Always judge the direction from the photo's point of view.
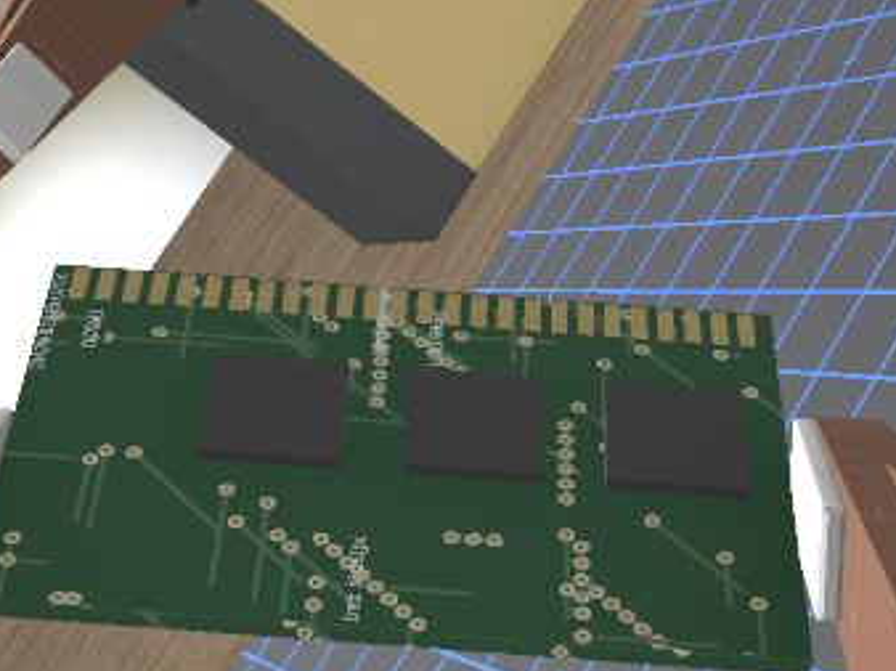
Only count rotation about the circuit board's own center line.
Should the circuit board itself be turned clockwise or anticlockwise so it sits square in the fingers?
anticlockwise
